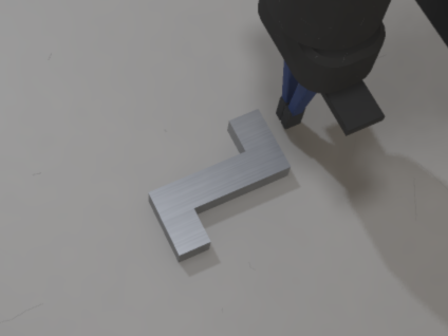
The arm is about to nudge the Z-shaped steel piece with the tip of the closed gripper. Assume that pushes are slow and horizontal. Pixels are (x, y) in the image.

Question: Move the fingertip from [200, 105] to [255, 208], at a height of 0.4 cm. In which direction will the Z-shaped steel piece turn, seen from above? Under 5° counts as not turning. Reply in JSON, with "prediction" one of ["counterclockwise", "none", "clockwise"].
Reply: {"prediction": "clockwise"}
